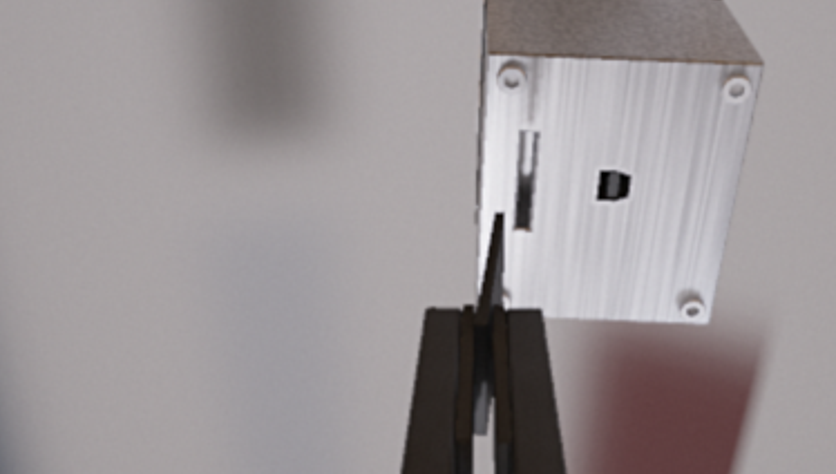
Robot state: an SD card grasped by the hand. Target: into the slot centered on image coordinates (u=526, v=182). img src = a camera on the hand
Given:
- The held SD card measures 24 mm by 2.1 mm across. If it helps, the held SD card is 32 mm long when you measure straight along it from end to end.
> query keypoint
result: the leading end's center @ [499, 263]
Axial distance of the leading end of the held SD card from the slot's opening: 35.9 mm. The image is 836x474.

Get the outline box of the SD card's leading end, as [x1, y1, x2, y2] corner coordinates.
[493, 210, 505, 313]
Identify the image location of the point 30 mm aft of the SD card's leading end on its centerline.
[481, 374]
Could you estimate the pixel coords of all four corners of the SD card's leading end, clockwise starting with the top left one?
[494, 210], [505, 210], [504, 313], [493, 312]
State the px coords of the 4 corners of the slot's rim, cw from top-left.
[521, 132], [537, 133], [529, 229], [515, 229]
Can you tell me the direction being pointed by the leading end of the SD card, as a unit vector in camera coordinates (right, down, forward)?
[0.12, -0.50, 0.86]
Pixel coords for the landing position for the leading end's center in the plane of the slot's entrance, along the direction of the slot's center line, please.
[498, 169]
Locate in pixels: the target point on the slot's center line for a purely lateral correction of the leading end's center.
[532, 278]
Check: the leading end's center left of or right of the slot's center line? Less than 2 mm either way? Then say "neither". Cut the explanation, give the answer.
Left
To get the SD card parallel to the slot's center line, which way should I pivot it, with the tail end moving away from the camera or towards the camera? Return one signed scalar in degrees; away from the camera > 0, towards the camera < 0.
0
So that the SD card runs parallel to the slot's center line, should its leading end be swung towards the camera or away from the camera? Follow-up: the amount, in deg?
0 deg
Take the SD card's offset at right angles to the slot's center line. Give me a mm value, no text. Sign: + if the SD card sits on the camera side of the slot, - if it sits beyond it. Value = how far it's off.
4
